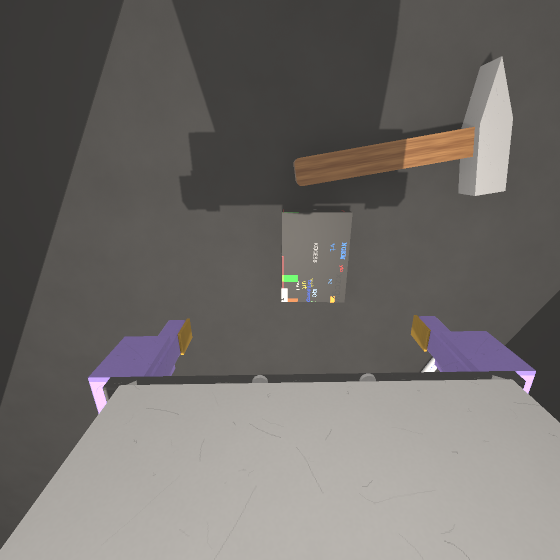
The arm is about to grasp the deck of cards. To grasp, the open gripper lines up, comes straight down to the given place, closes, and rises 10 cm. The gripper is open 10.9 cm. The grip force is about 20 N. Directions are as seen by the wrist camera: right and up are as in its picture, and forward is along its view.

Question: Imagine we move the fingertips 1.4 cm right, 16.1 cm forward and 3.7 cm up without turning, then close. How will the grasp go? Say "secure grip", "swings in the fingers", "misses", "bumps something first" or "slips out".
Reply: secure grip

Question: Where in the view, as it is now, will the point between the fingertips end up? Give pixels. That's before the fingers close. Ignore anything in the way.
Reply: [304, 266]

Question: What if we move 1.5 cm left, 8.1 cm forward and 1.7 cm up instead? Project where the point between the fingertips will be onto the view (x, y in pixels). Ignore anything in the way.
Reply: [274, 287]

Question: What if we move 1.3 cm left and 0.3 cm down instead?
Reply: [274, 332]

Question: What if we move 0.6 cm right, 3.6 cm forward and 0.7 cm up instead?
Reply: [307, 305]

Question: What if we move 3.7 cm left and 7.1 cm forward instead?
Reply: [244, 311]

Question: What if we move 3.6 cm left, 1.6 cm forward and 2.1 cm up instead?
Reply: [233, 283]

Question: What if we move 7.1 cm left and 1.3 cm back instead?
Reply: [145, 330]

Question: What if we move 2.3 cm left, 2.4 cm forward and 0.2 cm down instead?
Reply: [258, 322]

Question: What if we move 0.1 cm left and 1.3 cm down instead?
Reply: [299, 352]
